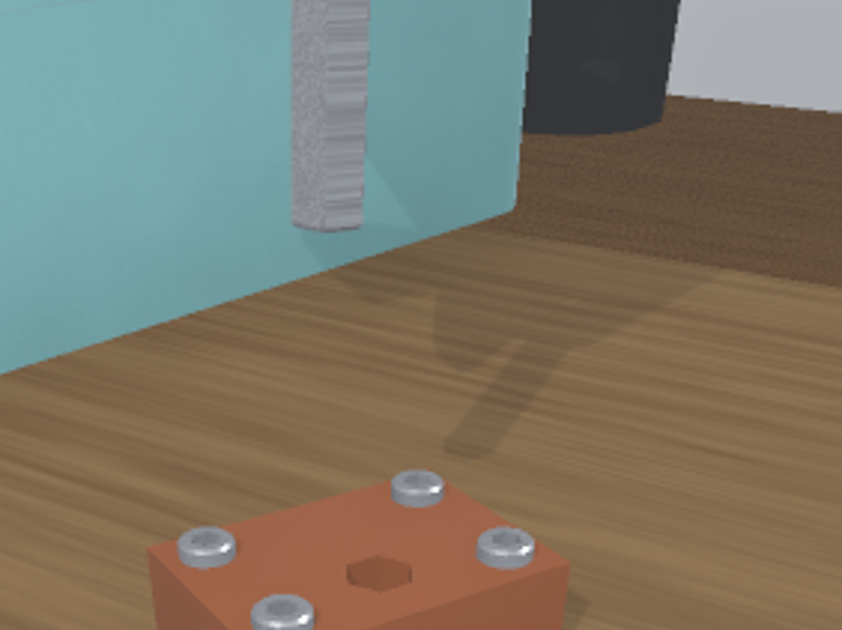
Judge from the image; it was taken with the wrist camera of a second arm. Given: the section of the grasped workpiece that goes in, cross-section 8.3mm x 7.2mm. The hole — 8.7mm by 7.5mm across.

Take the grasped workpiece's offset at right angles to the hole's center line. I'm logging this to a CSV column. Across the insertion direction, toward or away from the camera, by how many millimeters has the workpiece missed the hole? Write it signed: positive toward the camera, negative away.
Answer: -11

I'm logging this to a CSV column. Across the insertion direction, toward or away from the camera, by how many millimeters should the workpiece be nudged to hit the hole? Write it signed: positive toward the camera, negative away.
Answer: 11

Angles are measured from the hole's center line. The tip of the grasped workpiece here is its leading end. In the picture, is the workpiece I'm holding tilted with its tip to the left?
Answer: Yes

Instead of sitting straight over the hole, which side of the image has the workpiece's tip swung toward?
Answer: Left

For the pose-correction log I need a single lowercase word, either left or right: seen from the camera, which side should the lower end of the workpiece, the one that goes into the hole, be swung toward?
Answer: right

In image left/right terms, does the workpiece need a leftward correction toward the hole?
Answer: No

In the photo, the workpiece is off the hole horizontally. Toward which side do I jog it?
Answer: The right side
